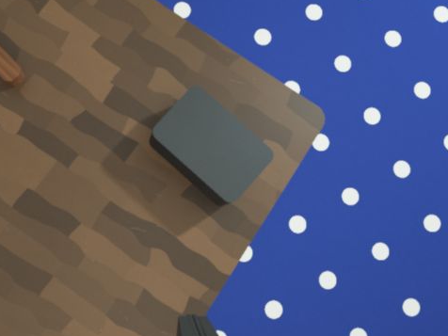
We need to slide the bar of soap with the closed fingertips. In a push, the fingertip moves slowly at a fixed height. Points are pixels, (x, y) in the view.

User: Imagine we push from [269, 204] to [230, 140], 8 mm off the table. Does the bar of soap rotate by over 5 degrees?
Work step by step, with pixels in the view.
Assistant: In the view, it goes mostly up.
The center of mass is at [208, 147].
The push's line passes right of the center of mass.
Pushing up, right of the center of mass, turns it counterclockwise.
Answer: Yes
